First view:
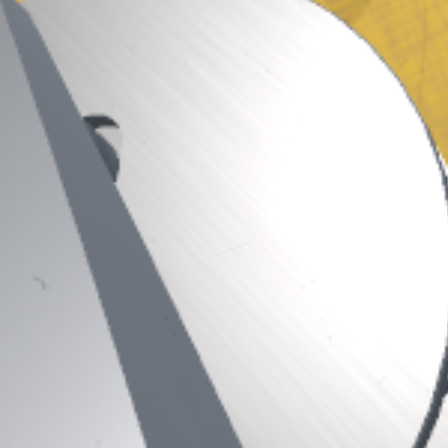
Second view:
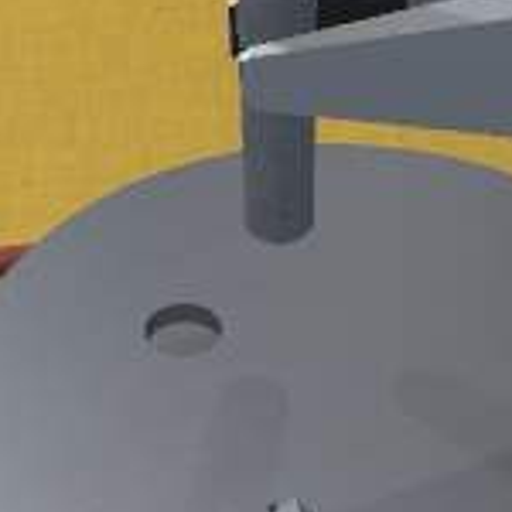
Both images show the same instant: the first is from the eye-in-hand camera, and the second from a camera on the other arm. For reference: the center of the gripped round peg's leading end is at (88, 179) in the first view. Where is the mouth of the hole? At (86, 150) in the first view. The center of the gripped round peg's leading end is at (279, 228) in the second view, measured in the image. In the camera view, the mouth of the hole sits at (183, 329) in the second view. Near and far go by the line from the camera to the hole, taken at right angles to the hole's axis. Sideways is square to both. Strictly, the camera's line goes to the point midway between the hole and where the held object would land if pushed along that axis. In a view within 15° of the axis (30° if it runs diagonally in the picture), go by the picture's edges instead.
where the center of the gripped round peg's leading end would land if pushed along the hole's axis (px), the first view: (137, 221)
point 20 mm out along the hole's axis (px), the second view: (178, 236)
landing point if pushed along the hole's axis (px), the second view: (277, 299)
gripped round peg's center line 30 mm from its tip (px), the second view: (277, 68)
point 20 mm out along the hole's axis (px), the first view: (22, 91)
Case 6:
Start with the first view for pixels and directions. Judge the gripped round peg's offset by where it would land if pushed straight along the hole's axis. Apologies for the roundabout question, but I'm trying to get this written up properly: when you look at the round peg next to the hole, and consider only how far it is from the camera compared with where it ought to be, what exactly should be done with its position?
Move it farther from the camera
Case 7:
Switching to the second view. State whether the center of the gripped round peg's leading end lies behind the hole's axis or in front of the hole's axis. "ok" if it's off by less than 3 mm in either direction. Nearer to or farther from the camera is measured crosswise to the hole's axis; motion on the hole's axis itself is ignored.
behind
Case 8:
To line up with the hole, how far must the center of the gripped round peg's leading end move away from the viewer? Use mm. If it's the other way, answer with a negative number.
-7
